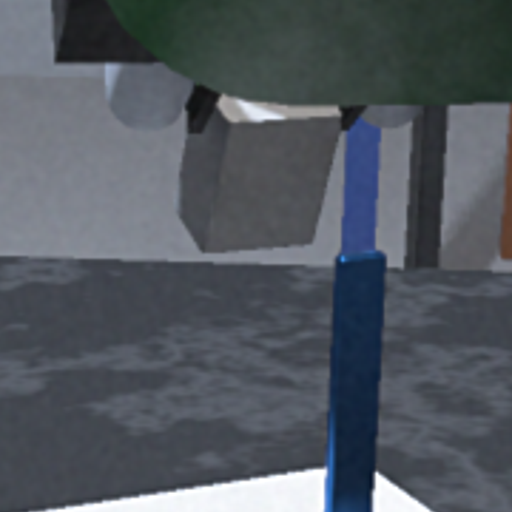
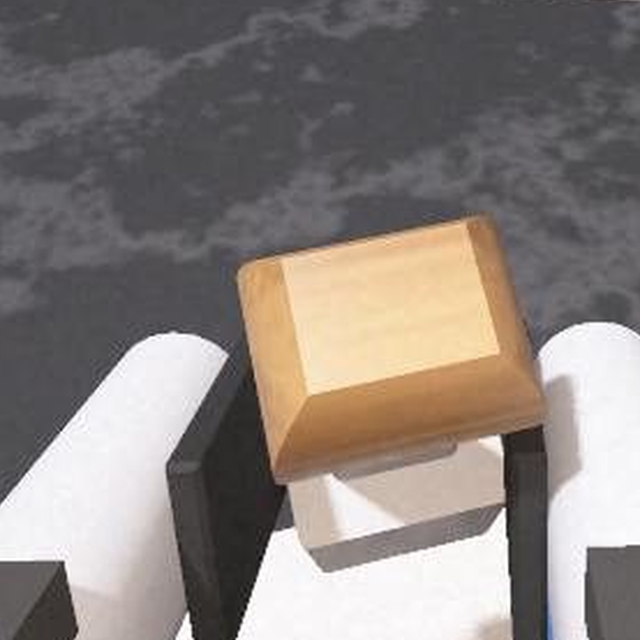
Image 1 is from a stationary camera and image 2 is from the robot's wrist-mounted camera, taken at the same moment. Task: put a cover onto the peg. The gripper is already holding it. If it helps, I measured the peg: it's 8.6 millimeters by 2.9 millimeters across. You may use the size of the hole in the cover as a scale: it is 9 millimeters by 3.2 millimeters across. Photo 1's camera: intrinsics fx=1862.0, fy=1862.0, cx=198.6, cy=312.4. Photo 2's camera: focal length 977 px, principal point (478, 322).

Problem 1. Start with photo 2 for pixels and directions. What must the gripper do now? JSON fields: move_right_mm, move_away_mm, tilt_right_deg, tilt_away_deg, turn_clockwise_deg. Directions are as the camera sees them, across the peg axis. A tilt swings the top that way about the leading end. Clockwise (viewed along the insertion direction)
{"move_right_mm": 18.7, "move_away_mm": -3.0, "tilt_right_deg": -5, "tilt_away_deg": 21, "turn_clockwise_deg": -1}
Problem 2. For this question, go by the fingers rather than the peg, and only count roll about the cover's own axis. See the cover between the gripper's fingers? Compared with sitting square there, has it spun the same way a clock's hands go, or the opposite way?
It has spun the opposite way to a clock's hands, by 13°.
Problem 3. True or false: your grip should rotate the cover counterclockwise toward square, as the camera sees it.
False
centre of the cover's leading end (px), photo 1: (242, 225)
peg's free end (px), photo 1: (360, 252)
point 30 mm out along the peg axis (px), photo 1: (369, 64)
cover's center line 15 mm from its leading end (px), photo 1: (260, 145)
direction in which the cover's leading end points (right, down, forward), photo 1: [-0.16, 0.79, 0.59]
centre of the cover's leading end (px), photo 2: (393, 494)
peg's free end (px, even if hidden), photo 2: (559, 528)
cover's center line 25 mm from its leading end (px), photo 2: (392, 447)
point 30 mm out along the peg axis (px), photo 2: (574, 370)
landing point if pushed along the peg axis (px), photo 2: (396, 512)
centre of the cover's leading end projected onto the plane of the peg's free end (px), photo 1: (241, 251)
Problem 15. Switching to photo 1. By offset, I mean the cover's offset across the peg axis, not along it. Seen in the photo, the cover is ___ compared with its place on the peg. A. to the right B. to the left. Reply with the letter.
B
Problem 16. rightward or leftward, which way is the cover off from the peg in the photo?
leftward
